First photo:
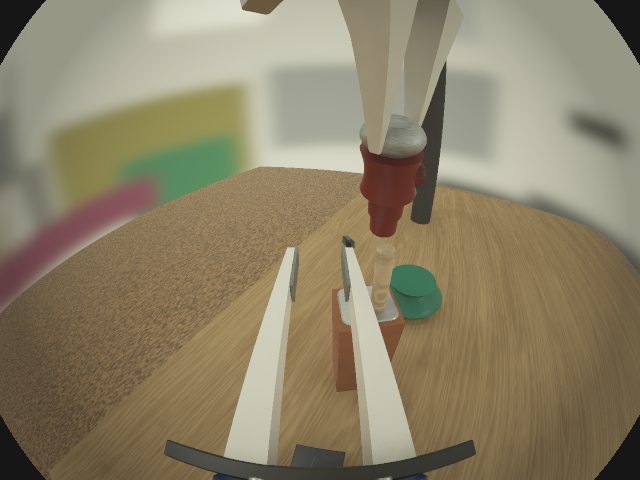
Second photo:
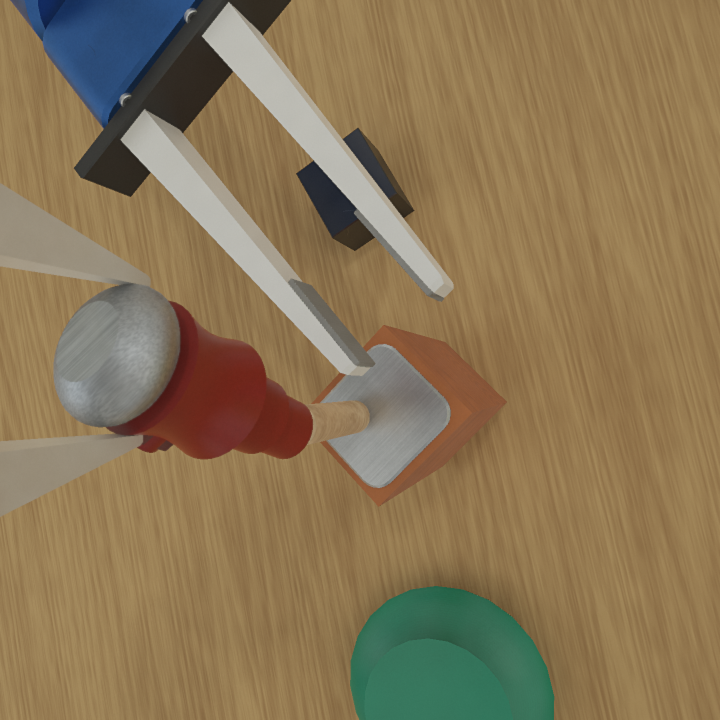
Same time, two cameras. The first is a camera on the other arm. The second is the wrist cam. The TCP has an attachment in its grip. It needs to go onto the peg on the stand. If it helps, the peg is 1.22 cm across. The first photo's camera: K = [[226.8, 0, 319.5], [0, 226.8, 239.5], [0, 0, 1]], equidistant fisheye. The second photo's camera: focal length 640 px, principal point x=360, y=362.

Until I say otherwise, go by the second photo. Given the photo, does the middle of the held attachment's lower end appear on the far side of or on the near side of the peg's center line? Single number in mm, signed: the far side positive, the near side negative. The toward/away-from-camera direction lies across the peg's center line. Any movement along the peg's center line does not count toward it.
-4

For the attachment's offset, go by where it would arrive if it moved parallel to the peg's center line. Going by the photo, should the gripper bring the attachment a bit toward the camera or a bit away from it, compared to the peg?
A bit away from the camera, 4 mm.

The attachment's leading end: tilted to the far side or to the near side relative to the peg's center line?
Near side

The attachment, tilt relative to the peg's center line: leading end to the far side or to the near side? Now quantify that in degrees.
7.6° to the near side

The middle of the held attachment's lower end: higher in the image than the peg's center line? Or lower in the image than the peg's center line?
Lower

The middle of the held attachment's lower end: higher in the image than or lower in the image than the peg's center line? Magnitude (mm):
1 mm lower

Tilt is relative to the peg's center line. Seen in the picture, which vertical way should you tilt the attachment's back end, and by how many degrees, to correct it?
Down, 19.9°
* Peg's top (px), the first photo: x=386, y=247
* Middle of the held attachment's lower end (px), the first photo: x=382, y=227
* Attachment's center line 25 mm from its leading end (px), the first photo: x=387, y=195
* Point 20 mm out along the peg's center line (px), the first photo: x=389, y=218
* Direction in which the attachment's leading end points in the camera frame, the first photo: [0.11, 0.63, 0.77]
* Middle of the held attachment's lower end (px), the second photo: x=288, y=429
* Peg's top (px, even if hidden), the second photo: x=294, y=426
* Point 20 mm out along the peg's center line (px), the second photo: x=263, y=431
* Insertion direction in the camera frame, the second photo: [0.32, 0.03, 0.95]
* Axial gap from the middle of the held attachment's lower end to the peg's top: 13 mm
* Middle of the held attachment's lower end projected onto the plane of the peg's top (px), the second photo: x=307, y=426
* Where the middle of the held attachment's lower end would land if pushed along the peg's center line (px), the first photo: x=381, y=245
